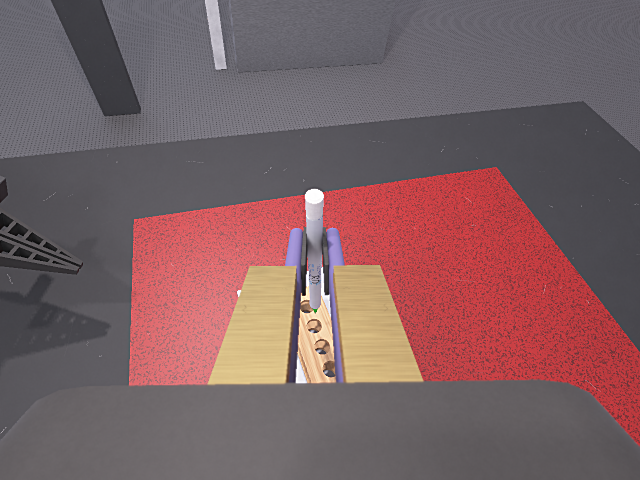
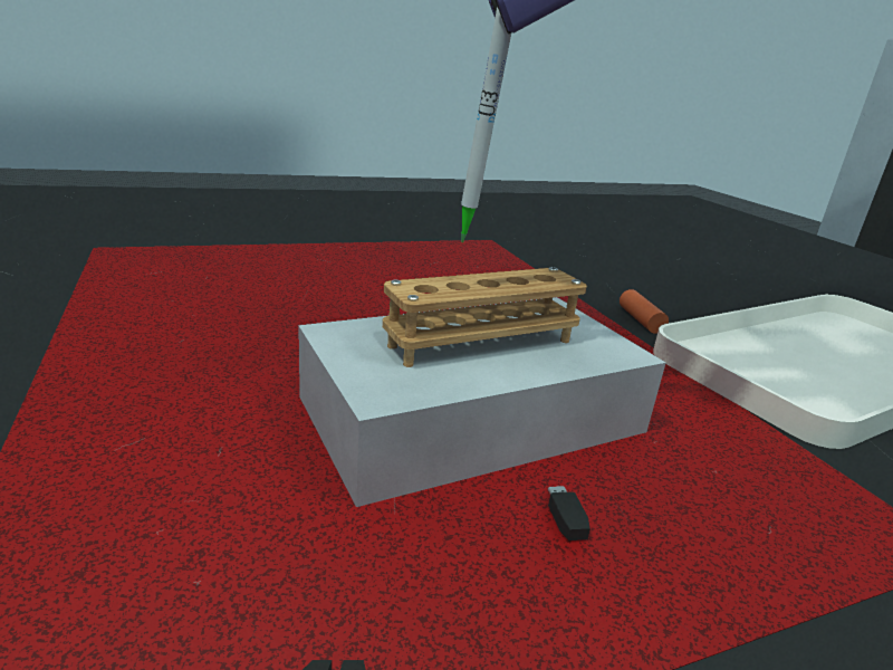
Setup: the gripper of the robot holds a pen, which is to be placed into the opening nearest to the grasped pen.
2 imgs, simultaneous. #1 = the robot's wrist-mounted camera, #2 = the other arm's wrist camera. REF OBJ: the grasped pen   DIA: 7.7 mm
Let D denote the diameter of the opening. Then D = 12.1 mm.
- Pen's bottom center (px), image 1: (315, 313)
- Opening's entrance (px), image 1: (314, 325)
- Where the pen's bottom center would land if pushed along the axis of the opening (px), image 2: (457, 286)
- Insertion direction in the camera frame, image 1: [-0.08, 0.59, 0.80]
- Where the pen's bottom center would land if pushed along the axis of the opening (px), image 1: (313, 325)
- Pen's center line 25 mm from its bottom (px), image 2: (472, 190)
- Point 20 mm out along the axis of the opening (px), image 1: (316, 315)

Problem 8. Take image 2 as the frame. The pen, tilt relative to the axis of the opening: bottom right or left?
Left

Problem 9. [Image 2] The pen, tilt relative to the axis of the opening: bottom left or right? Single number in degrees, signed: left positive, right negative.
5
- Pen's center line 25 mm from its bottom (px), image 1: (315, 299)

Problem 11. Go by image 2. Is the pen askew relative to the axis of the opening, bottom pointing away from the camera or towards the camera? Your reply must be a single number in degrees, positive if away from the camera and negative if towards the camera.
3

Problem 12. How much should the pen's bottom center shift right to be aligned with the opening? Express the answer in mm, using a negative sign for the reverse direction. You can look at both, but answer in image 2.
0

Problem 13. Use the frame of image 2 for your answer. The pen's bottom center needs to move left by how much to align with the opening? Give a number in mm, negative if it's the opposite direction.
0
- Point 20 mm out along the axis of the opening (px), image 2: (462, 246)
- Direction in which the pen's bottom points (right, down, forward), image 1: [-0.01, 0.53, 0.85]
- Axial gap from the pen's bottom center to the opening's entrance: 22 mm
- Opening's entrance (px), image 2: (458, 286)
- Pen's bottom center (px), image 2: (462, 242)

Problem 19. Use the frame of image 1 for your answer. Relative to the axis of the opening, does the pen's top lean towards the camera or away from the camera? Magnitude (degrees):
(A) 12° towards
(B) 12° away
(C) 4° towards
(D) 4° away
C

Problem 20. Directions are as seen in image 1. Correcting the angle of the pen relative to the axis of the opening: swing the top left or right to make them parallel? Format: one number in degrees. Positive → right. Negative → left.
3

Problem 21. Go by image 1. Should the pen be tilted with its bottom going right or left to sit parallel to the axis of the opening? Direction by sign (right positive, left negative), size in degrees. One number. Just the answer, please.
-3
